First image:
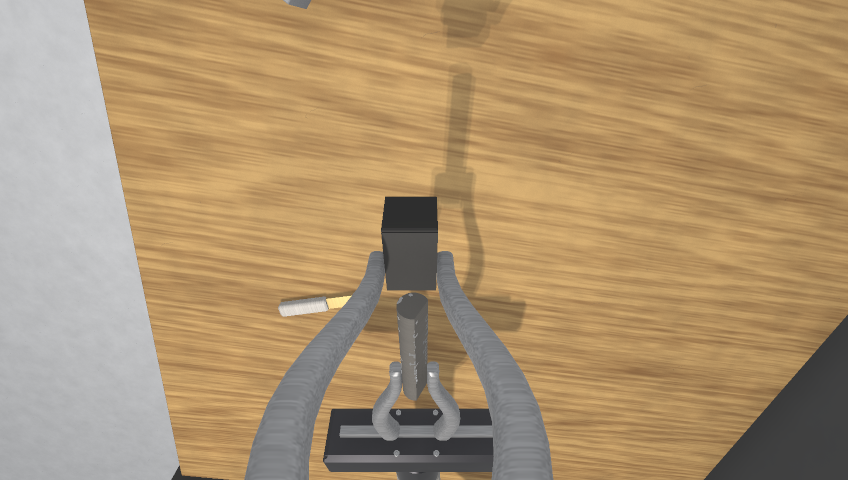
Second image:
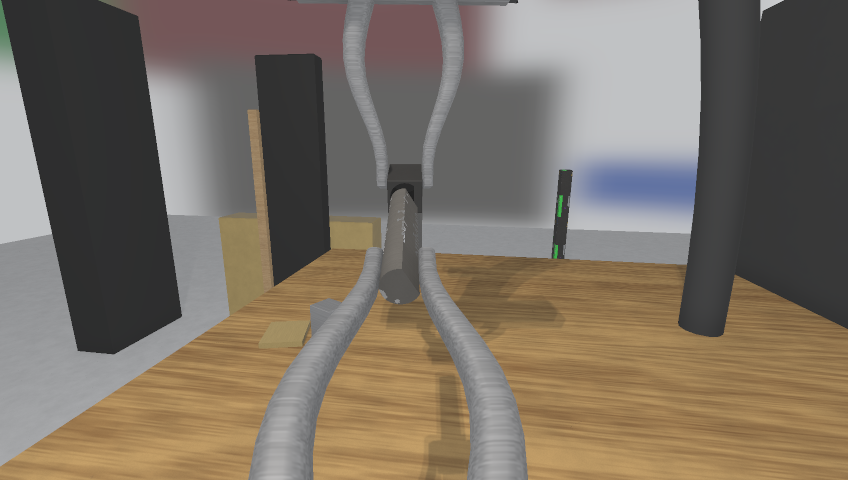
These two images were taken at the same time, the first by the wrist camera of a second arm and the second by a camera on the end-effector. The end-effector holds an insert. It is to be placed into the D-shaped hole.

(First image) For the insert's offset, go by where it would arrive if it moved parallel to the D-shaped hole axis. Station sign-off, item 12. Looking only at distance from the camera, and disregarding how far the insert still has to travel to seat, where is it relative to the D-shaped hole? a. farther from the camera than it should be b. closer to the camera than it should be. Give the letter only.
b

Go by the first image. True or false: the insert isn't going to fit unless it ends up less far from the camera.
False
